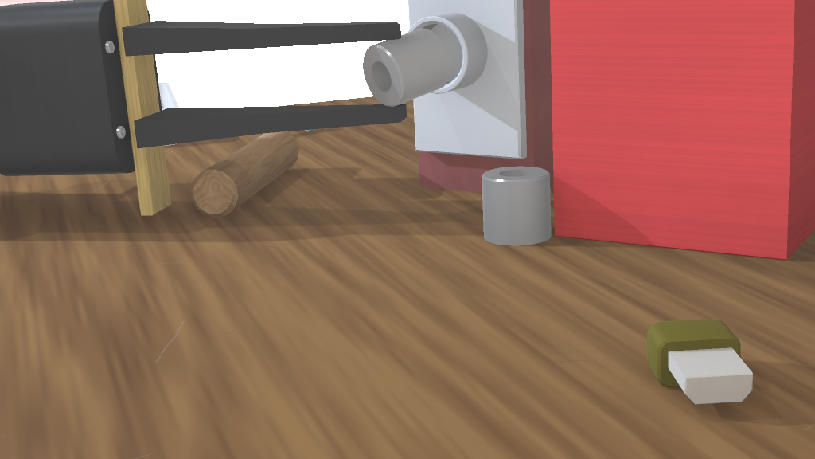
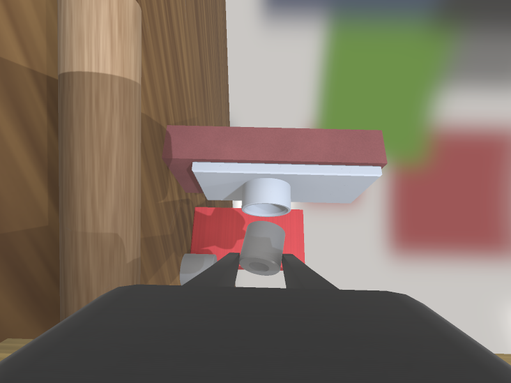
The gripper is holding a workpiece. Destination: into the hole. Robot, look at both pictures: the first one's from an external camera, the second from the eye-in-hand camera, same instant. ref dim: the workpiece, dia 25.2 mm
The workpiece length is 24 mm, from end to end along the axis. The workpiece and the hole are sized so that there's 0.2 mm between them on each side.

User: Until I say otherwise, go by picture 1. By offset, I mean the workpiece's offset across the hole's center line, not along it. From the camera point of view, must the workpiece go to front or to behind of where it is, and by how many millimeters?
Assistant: To behind, 5.6 mm

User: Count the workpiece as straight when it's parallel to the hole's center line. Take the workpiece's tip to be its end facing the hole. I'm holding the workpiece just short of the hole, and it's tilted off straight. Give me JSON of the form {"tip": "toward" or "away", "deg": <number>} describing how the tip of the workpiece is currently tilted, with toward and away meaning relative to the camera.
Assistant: {"tip": "toward", "deg": 20}

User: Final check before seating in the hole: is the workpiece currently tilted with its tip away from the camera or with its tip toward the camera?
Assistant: It is tilted with its tip 20° toward the camera.

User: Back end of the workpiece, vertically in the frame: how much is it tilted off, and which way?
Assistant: 6°, down

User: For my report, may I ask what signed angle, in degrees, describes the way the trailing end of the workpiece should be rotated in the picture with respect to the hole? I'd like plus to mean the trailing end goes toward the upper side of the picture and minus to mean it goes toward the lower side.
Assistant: +6°

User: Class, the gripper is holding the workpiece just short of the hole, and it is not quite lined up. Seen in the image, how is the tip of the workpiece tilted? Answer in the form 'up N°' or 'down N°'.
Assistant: up 6°
